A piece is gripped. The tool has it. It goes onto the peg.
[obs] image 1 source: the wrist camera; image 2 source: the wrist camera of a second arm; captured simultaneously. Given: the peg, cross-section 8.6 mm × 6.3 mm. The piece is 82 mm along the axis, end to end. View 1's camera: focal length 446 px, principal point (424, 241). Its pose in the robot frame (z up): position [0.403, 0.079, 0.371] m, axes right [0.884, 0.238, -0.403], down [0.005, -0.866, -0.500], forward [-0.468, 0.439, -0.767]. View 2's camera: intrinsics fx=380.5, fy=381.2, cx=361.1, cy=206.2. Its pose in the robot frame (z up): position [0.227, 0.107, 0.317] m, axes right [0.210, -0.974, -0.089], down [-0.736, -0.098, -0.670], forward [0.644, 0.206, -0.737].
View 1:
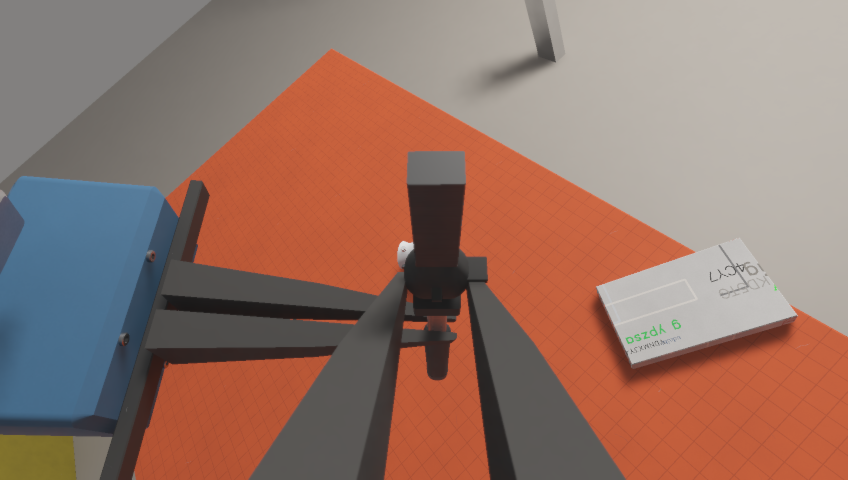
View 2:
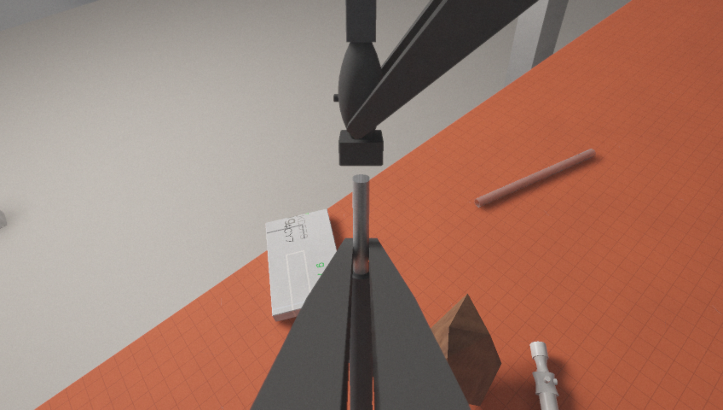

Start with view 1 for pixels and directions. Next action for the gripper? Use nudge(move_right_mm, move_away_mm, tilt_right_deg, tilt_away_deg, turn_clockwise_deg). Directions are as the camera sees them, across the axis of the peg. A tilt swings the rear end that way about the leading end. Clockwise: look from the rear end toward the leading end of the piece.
nudge(0.0, 0.0, 0, 0, 0)
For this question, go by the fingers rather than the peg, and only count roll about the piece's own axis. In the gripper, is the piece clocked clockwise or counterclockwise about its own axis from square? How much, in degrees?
0°
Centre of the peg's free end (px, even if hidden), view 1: (436, 303)
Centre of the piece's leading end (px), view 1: (436, 297)
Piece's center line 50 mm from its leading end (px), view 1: (436, 235)
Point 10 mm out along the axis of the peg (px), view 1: (436, 295)
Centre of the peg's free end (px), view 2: (361, 178)
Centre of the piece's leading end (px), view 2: (361, 158)
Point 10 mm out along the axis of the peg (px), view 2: (361, 152)
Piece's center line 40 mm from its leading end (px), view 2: (361, 35)
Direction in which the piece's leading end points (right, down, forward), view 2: [0.00, 0.90, 0.43]
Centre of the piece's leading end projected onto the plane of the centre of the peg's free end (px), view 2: (361, 178)
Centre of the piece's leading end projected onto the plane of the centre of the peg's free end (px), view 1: (436, 303)
